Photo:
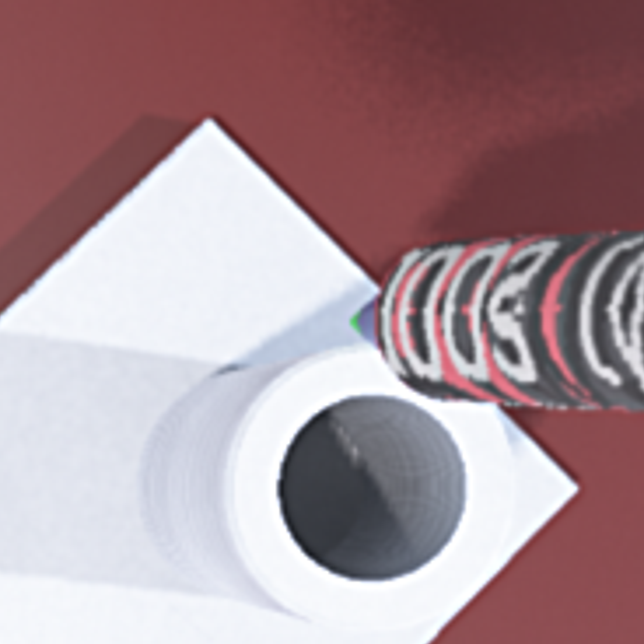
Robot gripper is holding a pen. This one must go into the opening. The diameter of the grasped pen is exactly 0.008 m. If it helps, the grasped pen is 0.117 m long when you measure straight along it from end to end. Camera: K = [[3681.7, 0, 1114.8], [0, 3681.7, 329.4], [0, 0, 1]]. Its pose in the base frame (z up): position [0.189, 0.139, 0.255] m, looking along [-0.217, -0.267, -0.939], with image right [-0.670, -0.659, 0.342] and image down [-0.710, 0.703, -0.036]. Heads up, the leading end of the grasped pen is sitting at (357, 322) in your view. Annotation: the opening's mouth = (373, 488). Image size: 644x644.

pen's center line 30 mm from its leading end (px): (589, 321)
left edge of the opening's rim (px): (276, 488)
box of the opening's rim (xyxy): [277, 394, 466, 582]
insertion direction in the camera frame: [-0.34, 0.04, 0.94]
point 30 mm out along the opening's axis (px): (475, 490)
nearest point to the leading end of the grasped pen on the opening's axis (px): (373, 488)
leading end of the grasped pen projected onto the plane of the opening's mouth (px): (356, 322)
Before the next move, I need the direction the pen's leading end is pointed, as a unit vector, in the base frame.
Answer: [0.17, 0.12, -0.98]
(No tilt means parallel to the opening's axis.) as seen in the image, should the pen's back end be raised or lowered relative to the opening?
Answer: it should be raised.
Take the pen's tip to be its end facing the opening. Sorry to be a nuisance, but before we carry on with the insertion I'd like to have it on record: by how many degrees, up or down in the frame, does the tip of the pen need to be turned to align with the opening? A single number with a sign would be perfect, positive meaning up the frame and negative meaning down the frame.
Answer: -2°
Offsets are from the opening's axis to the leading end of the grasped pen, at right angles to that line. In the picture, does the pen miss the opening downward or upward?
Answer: It misses upward in the picture.
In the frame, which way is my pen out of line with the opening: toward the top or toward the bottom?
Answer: top
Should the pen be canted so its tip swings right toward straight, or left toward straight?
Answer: Right
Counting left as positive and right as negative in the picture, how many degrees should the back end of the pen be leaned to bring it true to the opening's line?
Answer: 12°
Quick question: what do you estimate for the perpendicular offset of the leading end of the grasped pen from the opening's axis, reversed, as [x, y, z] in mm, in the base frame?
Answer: [-6.8, 5.6, 0.0]
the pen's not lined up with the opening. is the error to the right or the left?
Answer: to the left
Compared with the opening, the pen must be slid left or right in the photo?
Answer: Right
